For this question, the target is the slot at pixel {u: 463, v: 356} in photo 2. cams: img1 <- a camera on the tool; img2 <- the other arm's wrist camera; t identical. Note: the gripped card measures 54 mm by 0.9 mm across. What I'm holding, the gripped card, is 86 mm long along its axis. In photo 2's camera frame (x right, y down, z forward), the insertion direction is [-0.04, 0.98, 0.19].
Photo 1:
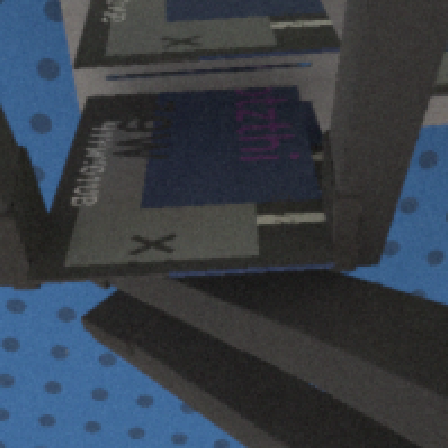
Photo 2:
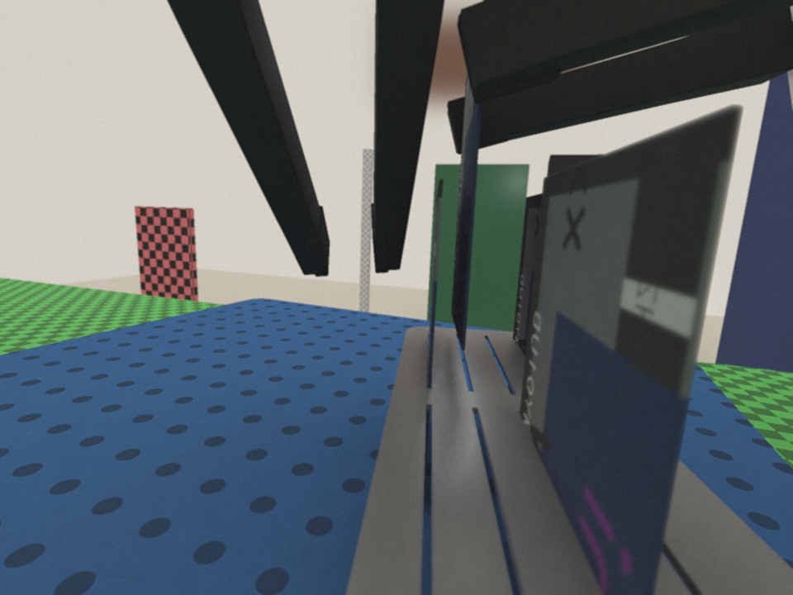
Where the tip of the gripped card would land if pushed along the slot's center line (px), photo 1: [192, 81]
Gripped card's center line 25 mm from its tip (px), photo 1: [190, 132]
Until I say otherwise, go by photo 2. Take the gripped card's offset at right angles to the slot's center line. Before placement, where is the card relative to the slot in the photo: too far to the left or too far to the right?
It's too far to the left.
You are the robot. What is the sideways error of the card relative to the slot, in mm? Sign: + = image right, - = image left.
-2.7 mm
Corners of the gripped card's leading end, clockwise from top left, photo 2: [451, 314], [453, 314], [464, 349], [461, 348]
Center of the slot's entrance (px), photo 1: [209, 71]
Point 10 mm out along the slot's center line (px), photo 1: [210, 85]
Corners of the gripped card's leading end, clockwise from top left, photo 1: [92, 95], [292, 85], [292, 88], [93, 98]
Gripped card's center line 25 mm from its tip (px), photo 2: [461, 251]
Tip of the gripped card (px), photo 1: [193, 92]
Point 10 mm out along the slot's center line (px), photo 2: [465, 326]
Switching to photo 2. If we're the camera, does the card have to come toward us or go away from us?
toward us
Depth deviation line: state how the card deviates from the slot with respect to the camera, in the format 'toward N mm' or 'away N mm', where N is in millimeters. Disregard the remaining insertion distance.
away 4.4 mm
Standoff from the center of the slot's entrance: 7.9 mm
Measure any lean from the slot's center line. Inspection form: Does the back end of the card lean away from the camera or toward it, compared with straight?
The back end leans 3° away from the camera.
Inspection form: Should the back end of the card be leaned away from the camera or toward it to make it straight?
The back end should be leaned 3° toward the camera.
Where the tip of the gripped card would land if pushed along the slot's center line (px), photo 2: [455, 351]
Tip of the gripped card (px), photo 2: [456, 328]
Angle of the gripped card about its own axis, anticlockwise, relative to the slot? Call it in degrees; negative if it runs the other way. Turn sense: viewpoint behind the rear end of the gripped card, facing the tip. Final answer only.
0
